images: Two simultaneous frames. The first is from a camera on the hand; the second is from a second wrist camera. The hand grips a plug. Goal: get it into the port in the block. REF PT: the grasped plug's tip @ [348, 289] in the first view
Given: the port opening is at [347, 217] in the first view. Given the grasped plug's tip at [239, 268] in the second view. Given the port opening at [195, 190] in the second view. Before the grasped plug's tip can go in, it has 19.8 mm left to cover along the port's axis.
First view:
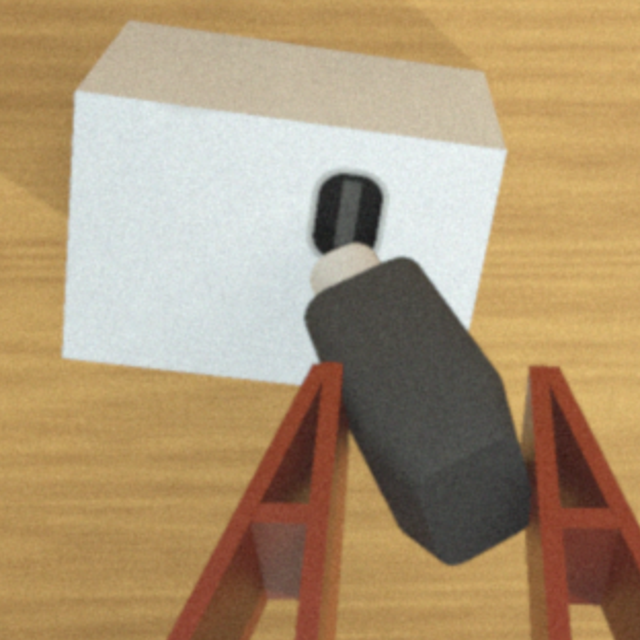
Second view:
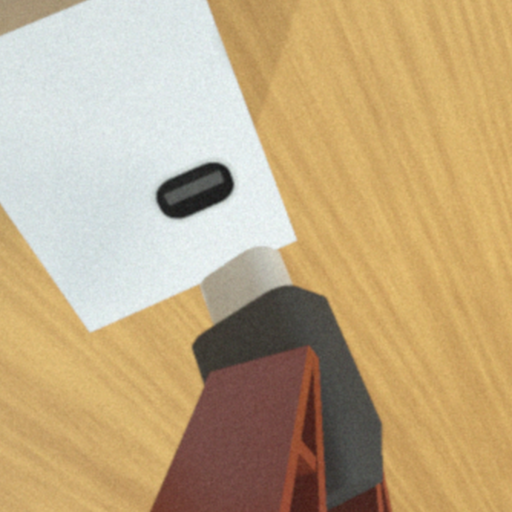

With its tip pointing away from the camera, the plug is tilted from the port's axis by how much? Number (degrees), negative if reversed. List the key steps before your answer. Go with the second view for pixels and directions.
If it were straight, the plug would be seen about 43° from end-on
It's seen about 65° from end-on
Its back end leans 65 - 43 = 22° away from the camera, so its tip points toward the camera
Final answer: -22
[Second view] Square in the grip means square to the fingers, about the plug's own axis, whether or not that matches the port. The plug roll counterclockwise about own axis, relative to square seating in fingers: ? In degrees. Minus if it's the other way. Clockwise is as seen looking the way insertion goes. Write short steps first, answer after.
Across its tip, its midline runs from [207, 289] to [272, 246]
Square in the fingers, that would run from [202, 287] to [276, 249]
So it's rolled about 13° counterclockwise
Final answer: 13
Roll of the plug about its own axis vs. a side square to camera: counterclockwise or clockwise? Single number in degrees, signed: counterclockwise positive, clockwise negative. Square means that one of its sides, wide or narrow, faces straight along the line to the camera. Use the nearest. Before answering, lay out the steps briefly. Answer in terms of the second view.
Across its tip, its midline runs from [207, 289] to [272, 246]
Square to the camera, that would run from [199, 284] to [279, 253]
So it's rolled about 27° counterclockwise
Final answer: 27
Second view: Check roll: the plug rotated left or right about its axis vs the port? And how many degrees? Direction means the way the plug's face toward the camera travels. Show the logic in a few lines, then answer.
Across its tip, its midline runs from [207, 289] to [272, 246]
Matched to the port, that would run from [199, 285] to [278, 252]
So it's rolled about 24° left
Final answer: left, 24 degrees
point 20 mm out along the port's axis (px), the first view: [343, 301]
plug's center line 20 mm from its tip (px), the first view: [422, 409]
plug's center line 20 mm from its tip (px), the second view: [292, 405]
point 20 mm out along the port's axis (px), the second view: [228, 272]
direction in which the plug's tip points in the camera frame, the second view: [-0.35, -0.80, 0.48]
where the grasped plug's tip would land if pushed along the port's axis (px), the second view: [205, 188]
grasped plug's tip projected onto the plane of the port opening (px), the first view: [352, 207]
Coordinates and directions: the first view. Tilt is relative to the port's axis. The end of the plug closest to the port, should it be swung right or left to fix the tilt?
It should be swung right.
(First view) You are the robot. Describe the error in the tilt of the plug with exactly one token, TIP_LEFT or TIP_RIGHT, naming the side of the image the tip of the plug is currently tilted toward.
TIP_LEFT
